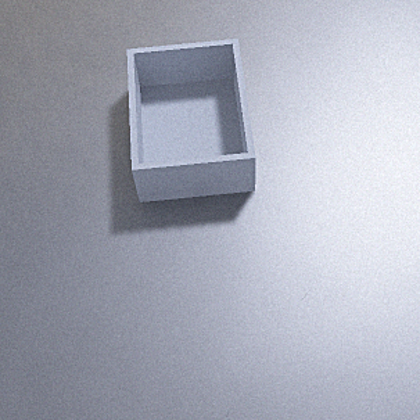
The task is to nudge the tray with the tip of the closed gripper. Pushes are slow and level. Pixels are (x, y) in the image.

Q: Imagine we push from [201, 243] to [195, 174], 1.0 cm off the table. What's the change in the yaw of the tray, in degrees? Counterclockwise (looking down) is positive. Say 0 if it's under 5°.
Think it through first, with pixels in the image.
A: In the image, it goes mostly up.
The center of mass is at [190, 123].
The push's line passes through the center of mass.
Pushing up, through the center of mass, slides it with almost no turn.
Answer: 0
